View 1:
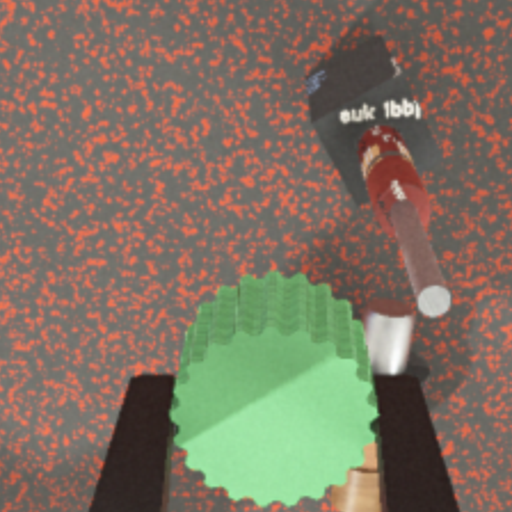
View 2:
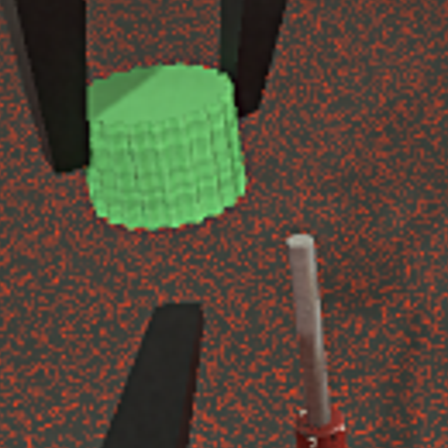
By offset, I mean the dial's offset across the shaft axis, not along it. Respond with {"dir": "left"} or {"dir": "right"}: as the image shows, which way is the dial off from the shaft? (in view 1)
{"dir": "left"}

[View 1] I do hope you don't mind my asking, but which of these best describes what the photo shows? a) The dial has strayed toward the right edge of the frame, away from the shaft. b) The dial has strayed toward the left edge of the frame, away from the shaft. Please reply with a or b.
b

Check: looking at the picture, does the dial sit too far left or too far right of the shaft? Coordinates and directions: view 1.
Too far left
